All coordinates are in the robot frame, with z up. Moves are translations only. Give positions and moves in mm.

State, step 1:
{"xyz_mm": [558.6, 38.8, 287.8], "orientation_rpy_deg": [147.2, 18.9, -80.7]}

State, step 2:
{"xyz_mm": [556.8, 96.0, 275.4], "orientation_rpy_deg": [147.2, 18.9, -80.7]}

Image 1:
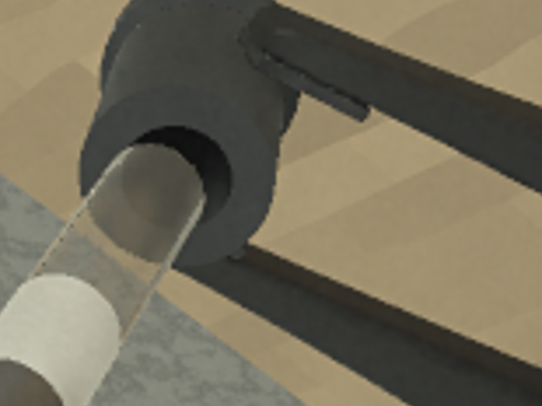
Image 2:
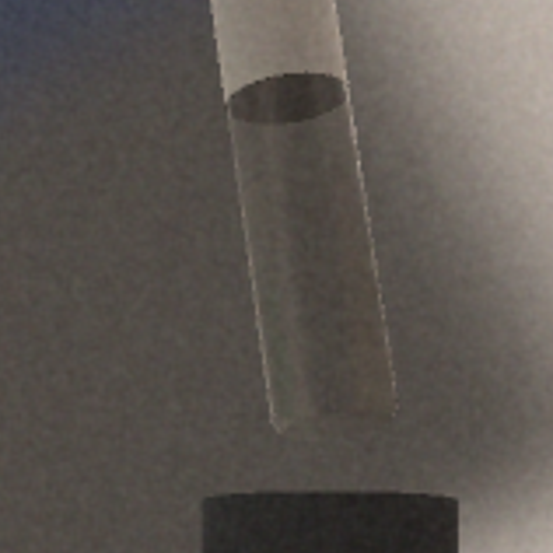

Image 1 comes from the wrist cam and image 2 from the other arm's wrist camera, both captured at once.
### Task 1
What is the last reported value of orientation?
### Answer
[147.2, 18.9, -80.7]
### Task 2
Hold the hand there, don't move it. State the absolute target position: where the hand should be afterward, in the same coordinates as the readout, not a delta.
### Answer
[556.8, 96.0, 275.4]
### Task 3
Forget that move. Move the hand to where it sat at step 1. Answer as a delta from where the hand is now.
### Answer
[1.8, -57.2, 12.4]
